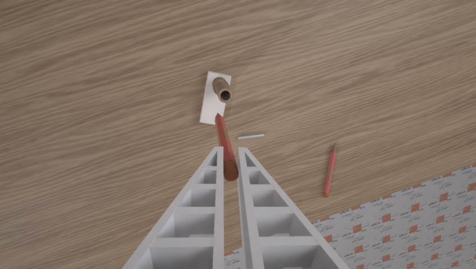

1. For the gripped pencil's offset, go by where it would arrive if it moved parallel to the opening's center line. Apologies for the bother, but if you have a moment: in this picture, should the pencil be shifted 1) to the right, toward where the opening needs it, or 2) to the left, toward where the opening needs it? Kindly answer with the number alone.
1

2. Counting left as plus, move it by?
-13.2 mm

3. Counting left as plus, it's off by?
13.2 mm

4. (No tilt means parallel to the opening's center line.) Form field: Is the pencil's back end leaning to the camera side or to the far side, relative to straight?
The back end leans 2° to the far side.

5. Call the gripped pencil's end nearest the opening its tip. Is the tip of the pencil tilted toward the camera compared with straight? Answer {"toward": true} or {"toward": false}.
{"toward": true}

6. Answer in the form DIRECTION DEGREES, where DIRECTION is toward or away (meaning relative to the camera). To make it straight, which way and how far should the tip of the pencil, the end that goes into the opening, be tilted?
away 2

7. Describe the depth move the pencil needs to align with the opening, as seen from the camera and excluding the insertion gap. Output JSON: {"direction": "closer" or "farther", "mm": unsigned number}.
{"direction": "closer", "mm": 12.8}
